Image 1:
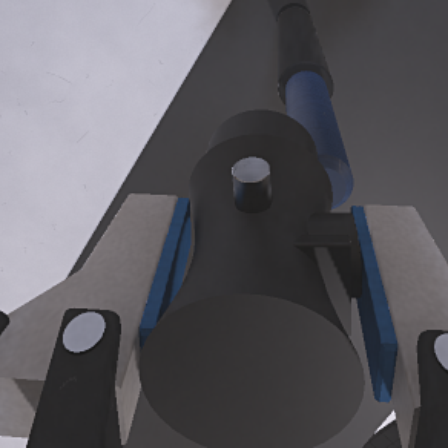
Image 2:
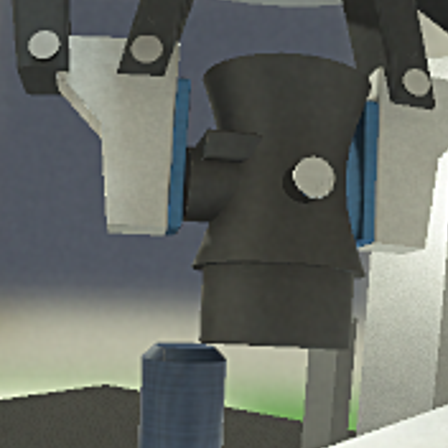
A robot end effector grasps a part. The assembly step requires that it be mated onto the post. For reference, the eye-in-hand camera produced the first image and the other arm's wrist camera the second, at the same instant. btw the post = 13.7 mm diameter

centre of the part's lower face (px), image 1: (262, 158)
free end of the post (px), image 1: (322, 188)
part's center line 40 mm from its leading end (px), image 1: (251, 363)
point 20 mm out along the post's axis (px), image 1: (335, 260)
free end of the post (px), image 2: (184, 345)
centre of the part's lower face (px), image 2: (274, 346)
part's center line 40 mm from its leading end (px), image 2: (286, 96)
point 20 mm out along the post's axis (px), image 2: (192, 220)
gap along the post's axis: 1.2 mm
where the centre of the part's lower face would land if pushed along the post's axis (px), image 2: (274, 353)
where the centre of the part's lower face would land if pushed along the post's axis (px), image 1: (262, 154)

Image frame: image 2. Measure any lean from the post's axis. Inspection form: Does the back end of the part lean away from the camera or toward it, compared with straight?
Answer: The back end leans 5° away from the camera.

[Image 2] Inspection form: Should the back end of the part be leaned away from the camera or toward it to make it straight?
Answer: The back end should be leaned 5° toward the camera.

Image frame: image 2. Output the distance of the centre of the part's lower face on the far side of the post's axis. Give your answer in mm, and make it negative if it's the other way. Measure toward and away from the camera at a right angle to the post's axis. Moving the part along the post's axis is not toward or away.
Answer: -5.2

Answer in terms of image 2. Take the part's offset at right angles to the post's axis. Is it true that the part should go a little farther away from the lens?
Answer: Yes

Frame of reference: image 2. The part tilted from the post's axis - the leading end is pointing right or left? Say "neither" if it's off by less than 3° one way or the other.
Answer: neither

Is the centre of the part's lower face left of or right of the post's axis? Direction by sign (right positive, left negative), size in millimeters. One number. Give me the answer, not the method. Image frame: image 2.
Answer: 14.1

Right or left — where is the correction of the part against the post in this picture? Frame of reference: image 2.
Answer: Left

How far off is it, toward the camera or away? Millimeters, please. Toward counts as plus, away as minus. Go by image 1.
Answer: +8.4 mm

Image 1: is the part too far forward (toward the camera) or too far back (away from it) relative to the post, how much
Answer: too far forward, 8.4 mm
